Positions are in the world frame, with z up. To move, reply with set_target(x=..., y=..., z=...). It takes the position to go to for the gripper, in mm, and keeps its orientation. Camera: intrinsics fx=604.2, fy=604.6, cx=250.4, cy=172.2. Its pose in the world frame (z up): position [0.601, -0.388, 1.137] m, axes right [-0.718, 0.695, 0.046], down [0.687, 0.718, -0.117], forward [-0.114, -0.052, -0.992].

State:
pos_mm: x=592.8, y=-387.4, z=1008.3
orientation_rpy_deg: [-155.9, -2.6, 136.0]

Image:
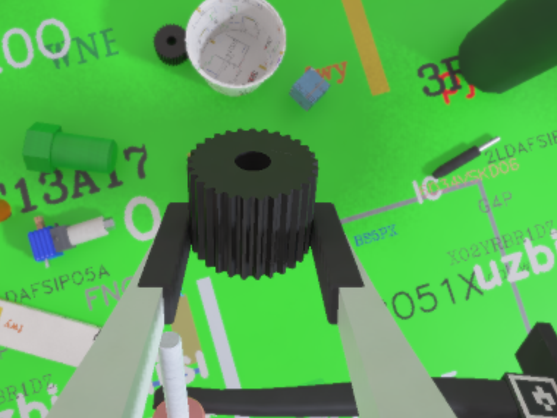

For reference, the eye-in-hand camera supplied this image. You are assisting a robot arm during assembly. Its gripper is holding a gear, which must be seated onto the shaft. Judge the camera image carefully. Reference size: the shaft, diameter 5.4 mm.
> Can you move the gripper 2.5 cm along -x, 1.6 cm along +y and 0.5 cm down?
set_target(x=567.8, y=-371.4, z=1003.3)
